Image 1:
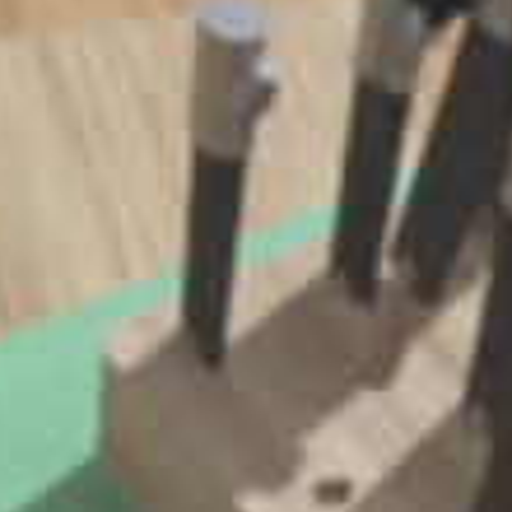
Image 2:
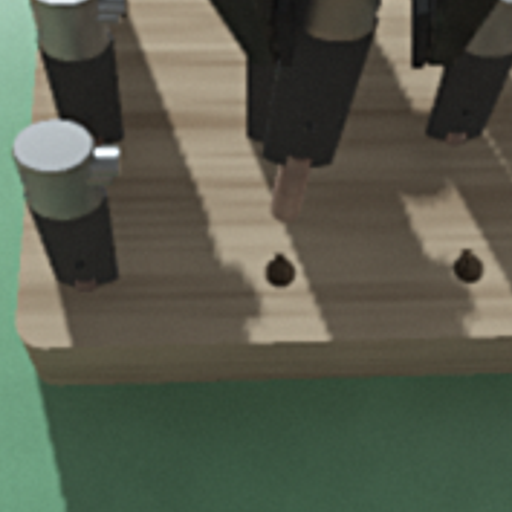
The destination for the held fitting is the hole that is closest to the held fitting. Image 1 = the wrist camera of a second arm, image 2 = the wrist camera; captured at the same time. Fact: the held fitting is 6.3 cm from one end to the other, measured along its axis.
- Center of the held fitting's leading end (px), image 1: (375, 378)
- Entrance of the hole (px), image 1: (330, 492)
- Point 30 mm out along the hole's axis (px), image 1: (364, 299)
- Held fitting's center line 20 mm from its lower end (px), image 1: (425, 242)
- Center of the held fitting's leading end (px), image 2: (284, 209)
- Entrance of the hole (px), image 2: (280, 272)
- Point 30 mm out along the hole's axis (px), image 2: (289, 198)
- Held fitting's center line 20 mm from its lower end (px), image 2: (302, 139)
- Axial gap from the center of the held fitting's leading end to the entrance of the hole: 16.7 mm
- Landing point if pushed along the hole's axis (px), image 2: (279, 250)
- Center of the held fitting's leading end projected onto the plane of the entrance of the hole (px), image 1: (355, 481)

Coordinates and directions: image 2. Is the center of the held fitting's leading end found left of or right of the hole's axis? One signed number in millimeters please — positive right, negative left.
-0.4

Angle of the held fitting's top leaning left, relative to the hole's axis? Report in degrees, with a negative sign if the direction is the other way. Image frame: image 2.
-4

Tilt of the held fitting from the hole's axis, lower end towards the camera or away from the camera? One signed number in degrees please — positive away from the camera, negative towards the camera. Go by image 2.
-7

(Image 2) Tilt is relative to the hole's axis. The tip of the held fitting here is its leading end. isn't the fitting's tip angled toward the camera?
yes

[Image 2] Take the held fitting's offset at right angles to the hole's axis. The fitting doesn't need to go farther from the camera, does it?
No, it doesn't.

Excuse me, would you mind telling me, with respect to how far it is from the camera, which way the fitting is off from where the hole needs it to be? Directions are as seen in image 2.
Too far from the camera
